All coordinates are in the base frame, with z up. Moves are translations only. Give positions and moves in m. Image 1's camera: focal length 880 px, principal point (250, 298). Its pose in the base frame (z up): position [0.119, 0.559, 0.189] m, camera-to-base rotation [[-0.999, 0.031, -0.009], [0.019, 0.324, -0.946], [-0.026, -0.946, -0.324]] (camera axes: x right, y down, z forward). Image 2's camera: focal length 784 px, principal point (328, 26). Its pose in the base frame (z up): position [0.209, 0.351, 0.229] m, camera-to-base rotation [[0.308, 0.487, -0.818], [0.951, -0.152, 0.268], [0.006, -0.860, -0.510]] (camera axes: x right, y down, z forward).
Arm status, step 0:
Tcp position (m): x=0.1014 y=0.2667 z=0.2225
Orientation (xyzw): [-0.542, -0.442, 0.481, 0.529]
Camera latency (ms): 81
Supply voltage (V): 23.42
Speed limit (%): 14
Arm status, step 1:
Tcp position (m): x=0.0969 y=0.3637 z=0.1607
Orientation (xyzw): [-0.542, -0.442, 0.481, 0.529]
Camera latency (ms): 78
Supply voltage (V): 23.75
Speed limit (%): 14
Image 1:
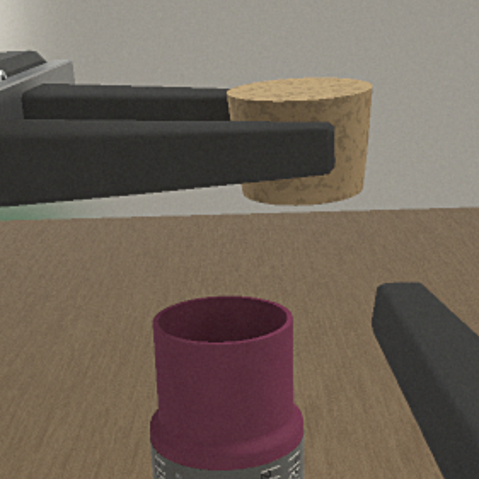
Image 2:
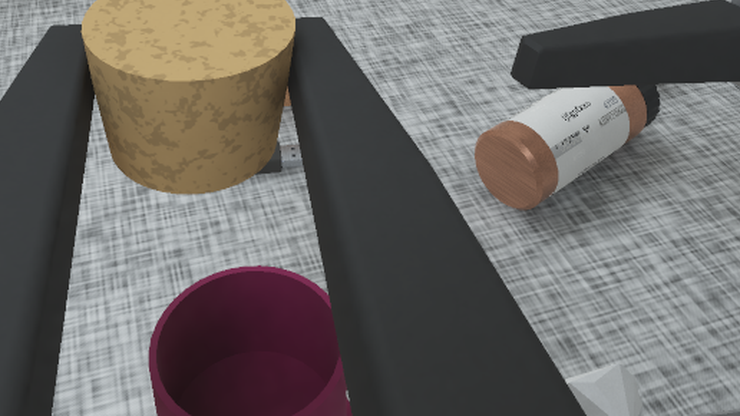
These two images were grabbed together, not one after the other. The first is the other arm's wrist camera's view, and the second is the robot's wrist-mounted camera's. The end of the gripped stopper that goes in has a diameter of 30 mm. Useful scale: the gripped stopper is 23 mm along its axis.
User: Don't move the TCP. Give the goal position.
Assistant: x=0.0969 y=0.3637 z=0.1607
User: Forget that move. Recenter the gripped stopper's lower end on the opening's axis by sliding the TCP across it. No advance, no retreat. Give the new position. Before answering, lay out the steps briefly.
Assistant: Now at x=0.0969 y=0.3637 z=0.1607
Move by x=0.0193 y=0.0034 z=0.0000
x: 0.0969 + 0.0193 = 0.1162
y: 0.3637 + 0.0034 = 0.3671
z: 0.1607 + 0.0000 = 0.1607
Final answer: x=0.1162 y=0.3671 z=0.1607
